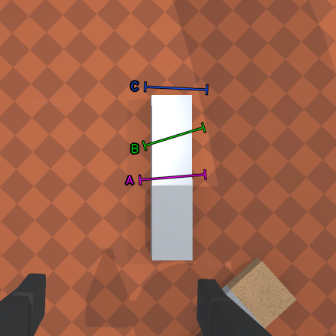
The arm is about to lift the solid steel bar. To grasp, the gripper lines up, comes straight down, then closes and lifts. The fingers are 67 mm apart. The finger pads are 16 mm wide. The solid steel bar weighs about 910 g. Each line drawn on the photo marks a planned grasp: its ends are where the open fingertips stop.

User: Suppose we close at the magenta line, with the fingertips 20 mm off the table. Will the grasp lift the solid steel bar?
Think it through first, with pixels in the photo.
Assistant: Open fingertips: (140, 179) and (205, 174)
Way in: clear.
Between the pads: nothing. They close 4 mm short of it.
Answer: No
